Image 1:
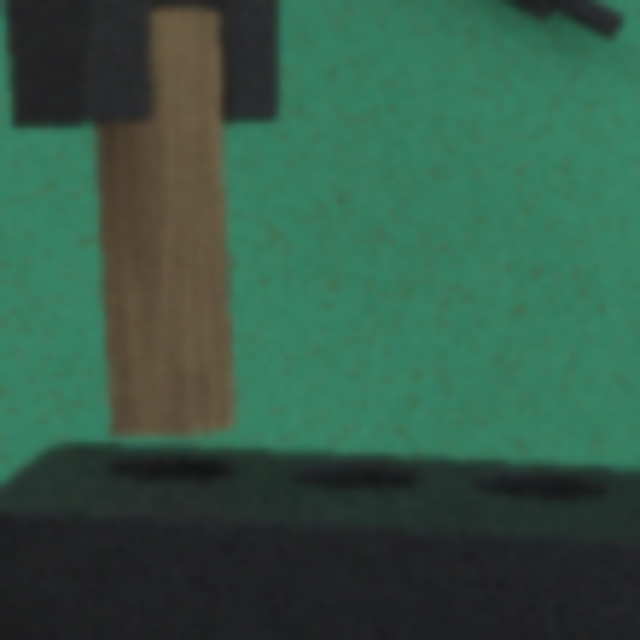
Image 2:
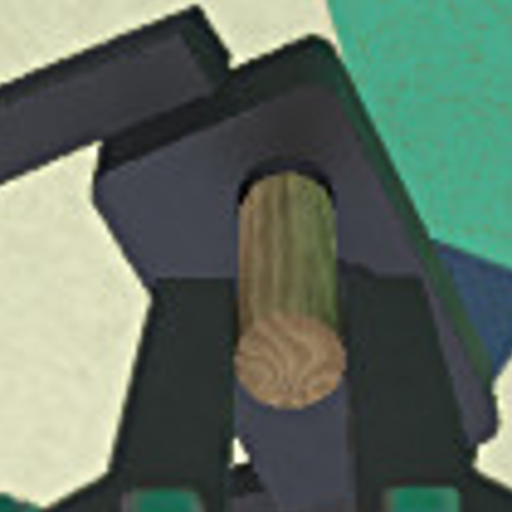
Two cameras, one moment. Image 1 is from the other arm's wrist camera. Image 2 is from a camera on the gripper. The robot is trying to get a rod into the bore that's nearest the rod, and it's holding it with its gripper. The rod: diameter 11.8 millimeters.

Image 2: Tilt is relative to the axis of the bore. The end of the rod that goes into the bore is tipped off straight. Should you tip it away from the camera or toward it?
toward
